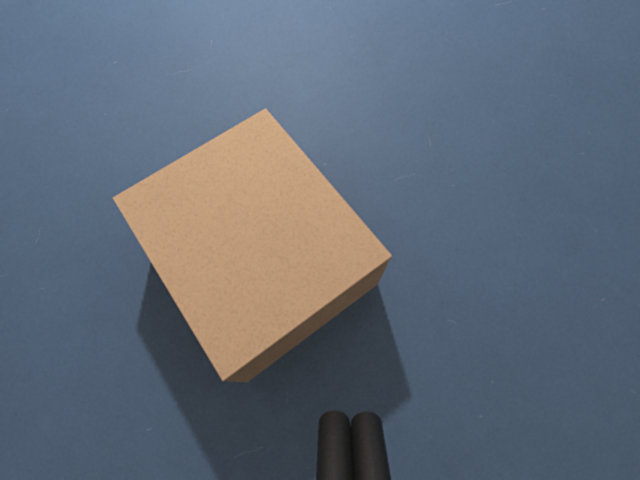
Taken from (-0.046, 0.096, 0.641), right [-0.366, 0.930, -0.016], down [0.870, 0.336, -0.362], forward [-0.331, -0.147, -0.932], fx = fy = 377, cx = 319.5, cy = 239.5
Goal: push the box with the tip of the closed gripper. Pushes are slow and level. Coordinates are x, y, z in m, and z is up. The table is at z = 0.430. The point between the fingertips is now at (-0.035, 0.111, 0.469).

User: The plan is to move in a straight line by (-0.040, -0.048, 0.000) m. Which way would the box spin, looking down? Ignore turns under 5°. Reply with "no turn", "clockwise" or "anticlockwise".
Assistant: no turn

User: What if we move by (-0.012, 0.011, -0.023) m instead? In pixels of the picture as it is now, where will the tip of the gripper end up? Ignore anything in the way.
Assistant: (377, 405)

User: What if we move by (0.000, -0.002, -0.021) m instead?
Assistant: (343, 421)
